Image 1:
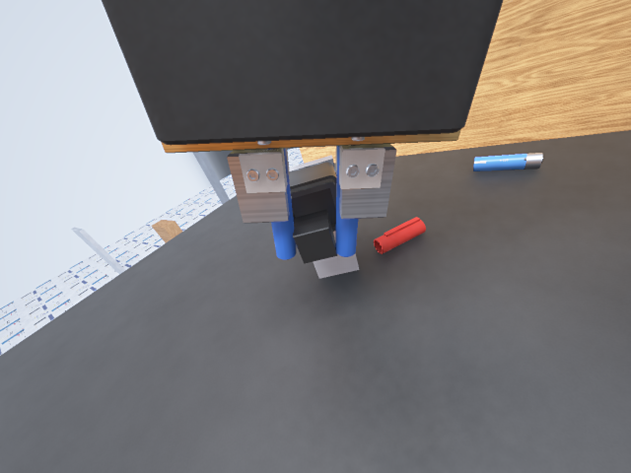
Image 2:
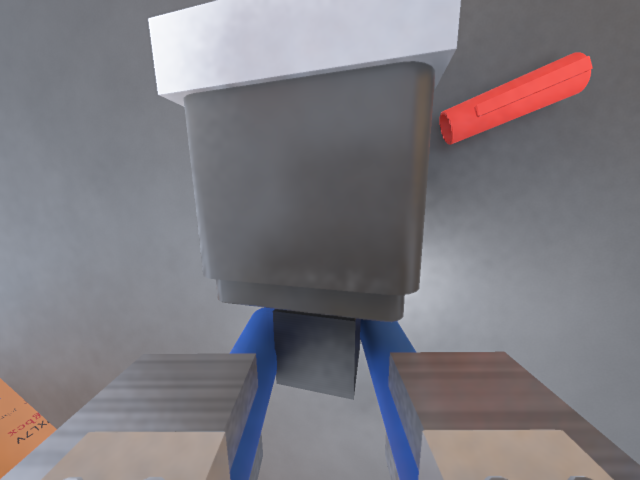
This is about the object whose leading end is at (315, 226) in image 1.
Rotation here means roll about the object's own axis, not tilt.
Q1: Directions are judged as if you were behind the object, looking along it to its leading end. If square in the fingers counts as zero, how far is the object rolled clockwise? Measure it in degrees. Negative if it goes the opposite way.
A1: -14.0
